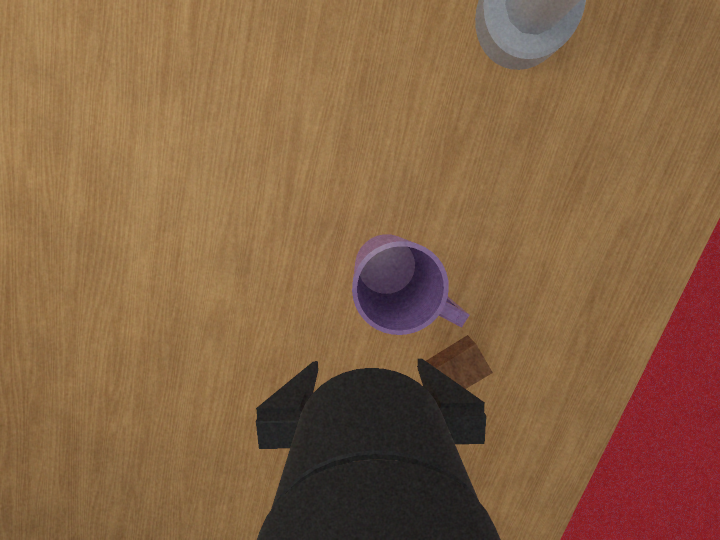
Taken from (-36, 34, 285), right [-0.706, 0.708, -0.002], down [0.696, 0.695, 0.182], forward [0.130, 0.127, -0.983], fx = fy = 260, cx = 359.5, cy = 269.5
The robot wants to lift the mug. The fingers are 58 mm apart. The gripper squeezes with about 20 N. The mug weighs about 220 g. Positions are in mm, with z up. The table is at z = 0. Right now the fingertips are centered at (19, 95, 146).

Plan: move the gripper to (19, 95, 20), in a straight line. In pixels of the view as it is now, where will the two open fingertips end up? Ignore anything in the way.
(337, 301) and (391, 299)

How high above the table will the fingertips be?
20 mm

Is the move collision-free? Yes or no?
No
